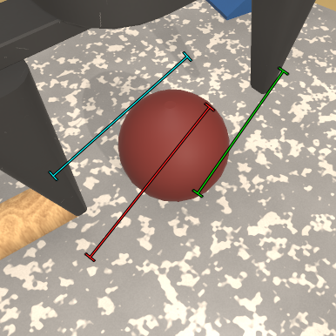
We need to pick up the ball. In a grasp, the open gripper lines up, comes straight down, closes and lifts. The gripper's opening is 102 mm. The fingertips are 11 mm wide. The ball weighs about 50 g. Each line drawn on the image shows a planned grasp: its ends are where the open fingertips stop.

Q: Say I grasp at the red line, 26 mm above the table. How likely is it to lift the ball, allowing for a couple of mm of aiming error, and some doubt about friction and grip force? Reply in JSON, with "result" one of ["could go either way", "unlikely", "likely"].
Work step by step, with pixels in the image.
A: Open fingertips: [90, 257] and [209, 107]
Way in: clear.
The fingers overlap it by 28 mm from their tips.
Width at the pads: 54 mm
Once gripped, the pads press on it head-on.
Weight: about 50 g
Center of mass: [174, 146], 1 mm horizontally from the middle of where it's gripped
The pads can hold that.
Answer: {"result": "likely"}
